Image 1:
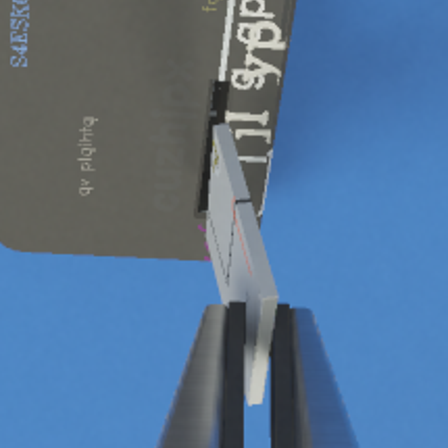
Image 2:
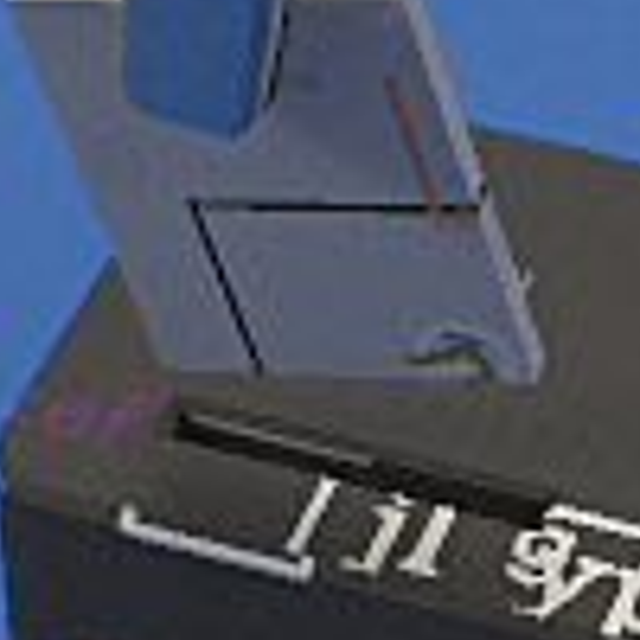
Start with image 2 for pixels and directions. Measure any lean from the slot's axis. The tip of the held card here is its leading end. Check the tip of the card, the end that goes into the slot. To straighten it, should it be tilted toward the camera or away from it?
Toward the camera
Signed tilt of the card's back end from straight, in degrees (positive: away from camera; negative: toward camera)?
-5°
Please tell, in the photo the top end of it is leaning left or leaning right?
left
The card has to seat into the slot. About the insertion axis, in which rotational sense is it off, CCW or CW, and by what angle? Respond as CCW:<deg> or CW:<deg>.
CCW:4
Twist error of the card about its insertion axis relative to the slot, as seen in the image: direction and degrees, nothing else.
counterclockwise 4°
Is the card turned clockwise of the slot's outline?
No.
